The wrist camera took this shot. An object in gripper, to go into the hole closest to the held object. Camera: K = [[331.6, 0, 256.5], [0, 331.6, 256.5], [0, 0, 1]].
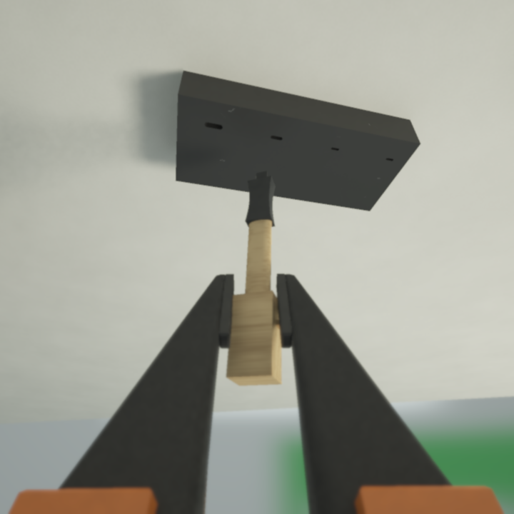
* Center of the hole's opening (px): (276, 137)
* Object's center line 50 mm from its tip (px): (257, 296)
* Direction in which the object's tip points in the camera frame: [0.03, -0.84, 0.54]
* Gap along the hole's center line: 13.3 mm

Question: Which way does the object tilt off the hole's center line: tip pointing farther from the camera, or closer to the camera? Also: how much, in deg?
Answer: Closer, 0.8 degrees

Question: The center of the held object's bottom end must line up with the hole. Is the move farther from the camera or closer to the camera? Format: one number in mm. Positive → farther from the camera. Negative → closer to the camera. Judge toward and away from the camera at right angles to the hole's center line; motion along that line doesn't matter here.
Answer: -4.8

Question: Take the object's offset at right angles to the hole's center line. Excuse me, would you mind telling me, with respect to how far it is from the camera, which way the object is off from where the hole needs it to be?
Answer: Too far from the camera

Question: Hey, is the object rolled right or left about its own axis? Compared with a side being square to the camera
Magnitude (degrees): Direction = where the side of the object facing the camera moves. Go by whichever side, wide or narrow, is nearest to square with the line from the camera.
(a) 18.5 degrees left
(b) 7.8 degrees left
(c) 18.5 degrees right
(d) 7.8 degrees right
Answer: a

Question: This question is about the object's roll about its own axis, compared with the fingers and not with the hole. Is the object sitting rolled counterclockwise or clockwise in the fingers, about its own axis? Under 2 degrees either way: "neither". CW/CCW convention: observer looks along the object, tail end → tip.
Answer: Counterclockwise

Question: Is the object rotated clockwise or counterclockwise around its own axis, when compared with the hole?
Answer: Counterclockwise

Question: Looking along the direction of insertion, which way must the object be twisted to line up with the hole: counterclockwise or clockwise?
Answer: clockwise
